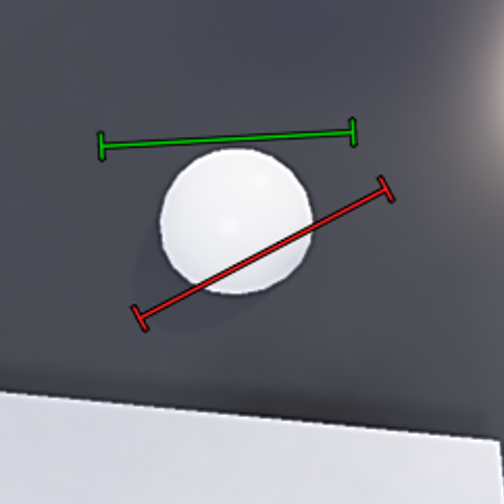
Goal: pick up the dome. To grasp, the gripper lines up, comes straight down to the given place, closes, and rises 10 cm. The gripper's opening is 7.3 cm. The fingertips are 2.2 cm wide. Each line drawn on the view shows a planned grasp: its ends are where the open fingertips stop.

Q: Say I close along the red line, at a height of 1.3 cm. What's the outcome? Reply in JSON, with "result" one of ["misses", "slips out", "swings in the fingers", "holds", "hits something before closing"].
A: {"result": "slips out"}
